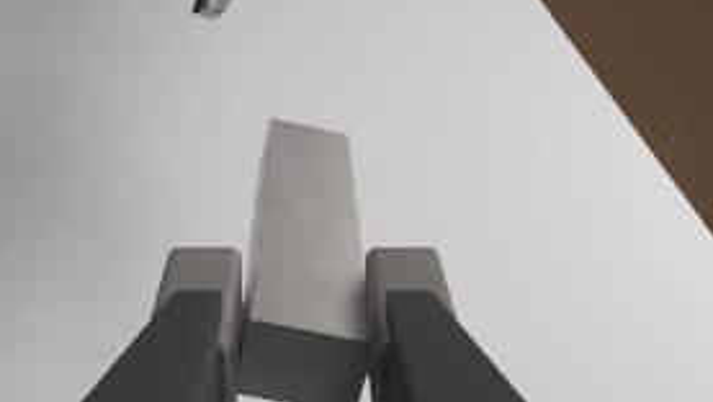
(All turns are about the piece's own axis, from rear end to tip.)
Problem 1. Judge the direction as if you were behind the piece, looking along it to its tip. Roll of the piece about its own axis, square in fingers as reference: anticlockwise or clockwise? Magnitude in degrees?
13° clockwise
